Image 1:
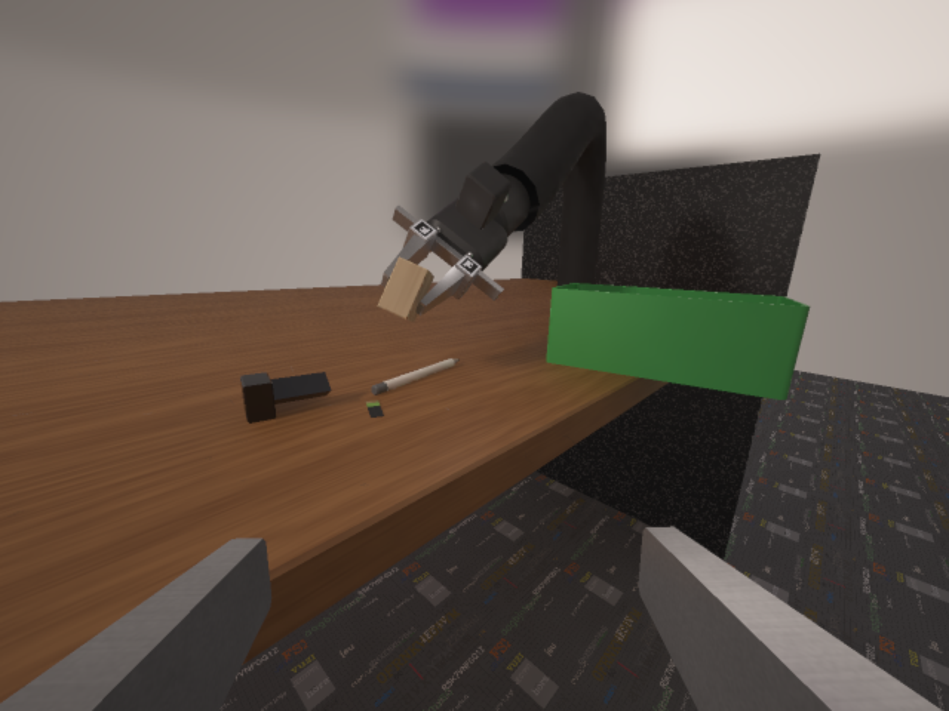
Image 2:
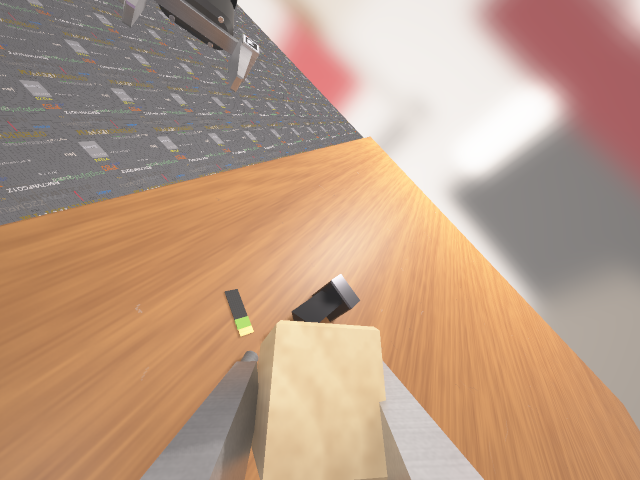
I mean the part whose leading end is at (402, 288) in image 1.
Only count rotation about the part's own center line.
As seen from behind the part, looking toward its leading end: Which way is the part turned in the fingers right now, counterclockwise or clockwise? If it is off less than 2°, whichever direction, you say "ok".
Clockwise

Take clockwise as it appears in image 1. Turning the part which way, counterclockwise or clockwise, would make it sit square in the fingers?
Clockwise

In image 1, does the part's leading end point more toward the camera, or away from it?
Toward

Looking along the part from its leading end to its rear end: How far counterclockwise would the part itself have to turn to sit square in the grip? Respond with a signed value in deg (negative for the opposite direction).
-14
